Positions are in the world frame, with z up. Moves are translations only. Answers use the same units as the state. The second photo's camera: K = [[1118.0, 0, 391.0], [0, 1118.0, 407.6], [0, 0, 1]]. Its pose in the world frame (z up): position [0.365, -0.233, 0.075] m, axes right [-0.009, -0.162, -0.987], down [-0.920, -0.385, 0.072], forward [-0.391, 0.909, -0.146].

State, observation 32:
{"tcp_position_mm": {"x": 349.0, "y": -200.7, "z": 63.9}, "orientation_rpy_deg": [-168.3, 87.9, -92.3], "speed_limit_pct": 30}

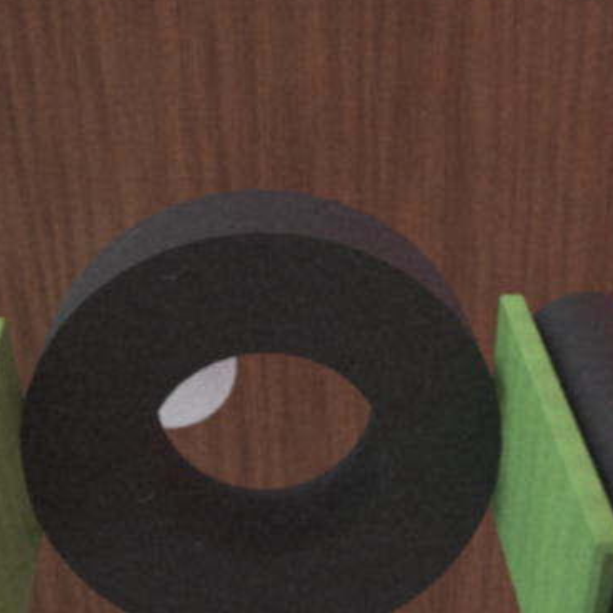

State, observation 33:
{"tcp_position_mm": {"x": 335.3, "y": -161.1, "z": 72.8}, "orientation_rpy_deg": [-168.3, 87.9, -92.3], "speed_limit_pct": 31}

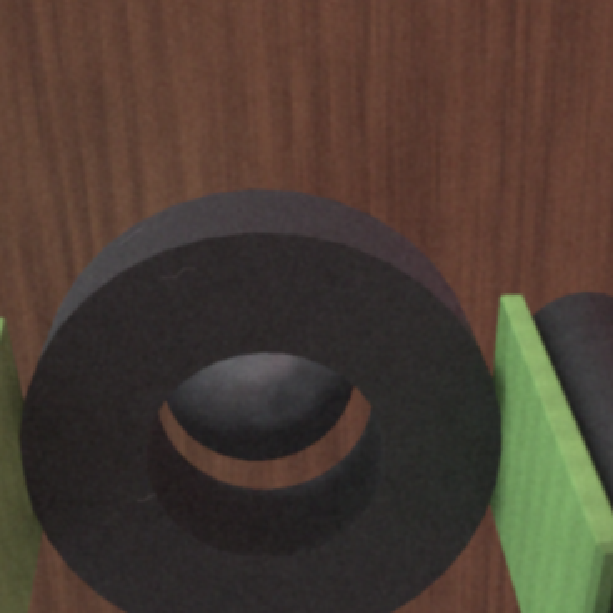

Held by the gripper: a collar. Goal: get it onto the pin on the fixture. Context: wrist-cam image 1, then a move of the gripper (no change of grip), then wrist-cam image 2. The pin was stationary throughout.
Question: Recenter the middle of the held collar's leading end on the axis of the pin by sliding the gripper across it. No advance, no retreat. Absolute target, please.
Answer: {"x": 335.1, "y": -161.1, "z": 72.9}

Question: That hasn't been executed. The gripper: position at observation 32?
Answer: {"x": 349.0, "y": -200.7, "z": 63.9}
